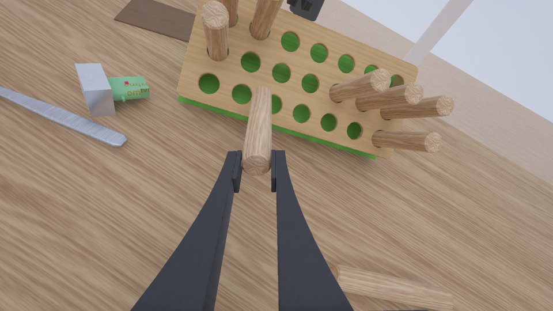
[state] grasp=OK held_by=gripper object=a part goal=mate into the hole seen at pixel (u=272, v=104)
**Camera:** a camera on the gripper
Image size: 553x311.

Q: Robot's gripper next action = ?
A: Swing the part's back end 10° to the right and 30° toward the top of the picture, pivoting on its tip. Move the part 12.7 mm to the right and 6.6 mm toward the bottom of the picture. Then slide it straight in.
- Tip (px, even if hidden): (262, 94)
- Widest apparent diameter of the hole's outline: 20 px
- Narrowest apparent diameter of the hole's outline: 19 px
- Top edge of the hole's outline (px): (272, 94)
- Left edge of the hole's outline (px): (263, 104)
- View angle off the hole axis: 13°
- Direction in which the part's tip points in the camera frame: [-0.01, -0.59, 0.81]
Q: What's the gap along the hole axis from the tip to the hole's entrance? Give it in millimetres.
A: Can't tell exactly from nearly end-on: probably 0 to 22 mm. A look from the side would help.
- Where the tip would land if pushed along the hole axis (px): (259, 96)
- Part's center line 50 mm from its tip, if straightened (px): (273, 85)
